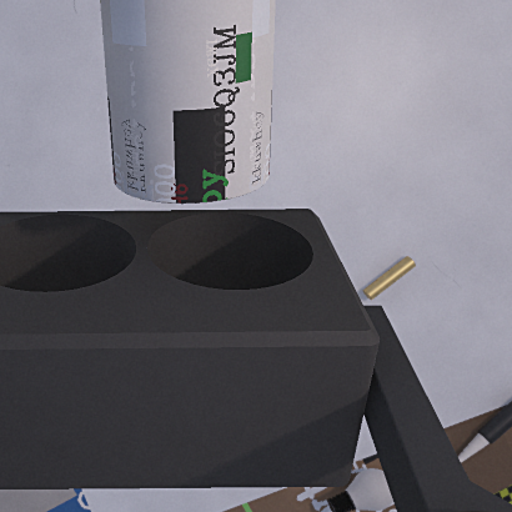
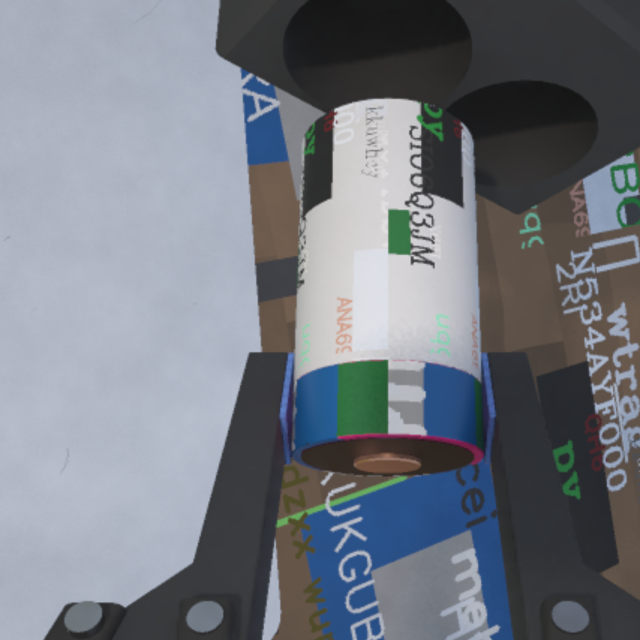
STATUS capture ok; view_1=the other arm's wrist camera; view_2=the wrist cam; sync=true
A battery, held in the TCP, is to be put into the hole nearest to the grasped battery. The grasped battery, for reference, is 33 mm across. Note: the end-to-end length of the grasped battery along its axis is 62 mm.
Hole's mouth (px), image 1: x=229, y=247
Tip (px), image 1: x=190, y=177
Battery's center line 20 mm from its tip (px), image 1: x=188, y=80
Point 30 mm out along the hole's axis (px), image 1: x=238, y=109
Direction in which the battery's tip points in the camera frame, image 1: [0.06, 0.87, 0.49]
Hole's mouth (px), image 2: x=377, y=55
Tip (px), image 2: x=387, y=149
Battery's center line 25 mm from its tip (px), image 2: x=387, y=267
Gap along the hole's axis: 13.5 mm
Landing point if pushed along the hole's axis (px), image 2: x=387, y=93
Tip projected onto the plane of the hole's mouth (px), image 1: x=189, y=233

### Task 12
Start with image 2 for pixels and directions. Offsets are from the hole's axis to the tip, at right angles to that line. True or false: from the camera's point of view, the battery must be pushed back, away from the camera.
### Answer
False

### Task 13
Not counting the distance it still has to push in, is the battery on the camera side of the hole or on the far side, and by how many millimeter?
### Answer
On the far side, 10.5 mm.

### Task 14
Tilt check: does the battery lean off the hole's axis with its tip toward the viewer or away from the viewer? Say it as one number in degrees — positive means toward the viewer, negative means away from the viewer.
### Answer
4

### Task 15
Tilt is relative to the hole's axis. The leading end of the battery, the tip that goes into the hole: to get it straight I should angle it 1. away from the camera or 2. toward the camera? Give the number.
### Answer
1

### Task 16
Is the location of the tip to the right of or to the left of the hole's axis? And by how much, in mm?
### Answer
Right, 1.9 mm

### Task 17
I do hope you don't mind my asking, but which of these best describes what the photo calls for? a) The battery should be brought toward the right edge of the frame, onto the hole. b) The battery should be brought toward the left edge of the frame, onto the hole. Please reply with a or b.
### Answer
b

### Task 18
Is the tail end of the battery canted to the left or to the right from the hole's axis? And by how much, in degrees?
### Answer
0°

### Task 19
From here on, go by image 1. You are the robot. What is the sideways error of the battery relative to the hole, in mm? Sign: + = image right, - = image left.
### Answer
-8.9 mm

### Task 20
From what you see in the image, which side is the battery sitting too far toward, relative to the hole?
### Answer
The left
